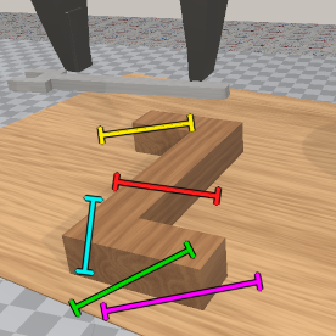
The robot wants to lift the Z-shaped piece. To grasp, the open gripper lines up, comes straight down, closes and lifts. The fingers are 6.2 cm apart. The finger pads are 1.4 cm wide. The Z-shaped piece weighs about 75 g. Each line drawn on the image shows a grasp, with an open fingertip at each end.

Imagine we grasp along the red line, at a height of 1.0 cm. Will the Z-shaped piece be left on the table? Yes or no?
No
